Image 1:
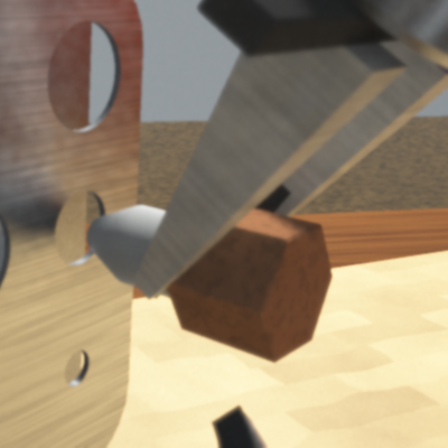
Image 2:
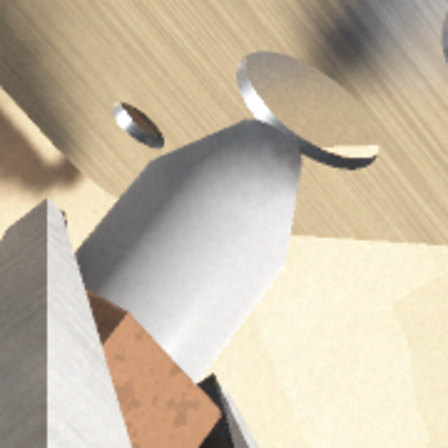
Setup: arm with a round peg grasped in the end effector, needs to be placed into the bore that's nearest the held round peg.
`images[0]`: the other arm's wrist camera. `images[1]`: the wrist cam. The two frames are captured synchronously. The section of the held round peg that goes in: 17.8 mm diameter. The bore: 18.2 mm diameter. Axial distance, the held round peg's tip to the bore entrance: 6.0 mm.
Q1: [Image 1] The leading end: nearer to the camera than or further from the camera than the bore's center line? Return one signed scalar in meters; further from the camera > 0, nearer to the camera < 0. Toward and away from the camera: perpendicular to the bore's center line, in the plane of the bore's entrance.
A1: -0.0009
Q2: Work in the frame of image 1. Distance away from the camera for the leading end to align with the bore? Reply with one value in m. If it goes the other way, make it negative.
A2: 0.0009
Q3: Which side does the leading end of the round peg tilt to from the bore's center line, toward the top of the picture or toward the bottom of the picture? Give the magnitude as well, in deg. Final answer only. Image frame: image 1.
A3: 0°
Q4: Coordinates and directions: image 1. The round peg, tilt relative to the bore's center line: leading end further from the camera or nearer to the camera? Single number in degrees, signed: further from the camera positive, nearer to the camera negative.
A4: 0
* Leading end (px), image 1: (97, 233)
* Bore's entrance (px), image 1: (81, 227)
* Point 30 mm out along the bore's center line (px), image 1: (186, 258)
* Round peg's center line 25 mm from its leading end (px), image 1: (188, 260)
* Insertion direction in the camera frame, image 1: [-0.70, -0.15, 0.70]
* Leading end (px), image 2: (270, 144)
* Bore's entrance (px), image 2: (305, 112)
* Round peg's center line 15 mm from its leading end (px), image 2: (190, 246)
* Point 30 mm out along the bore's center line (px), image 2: (143, 318)
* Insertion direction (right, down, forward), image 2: [0.63, -0.71, 0.32]
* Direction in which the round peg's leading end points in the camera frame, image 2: [0.63, -0.71, 0.32]
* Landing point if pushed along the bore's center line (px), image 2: (301, 106)
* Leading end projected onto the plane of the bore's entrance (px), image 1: (78, 228)
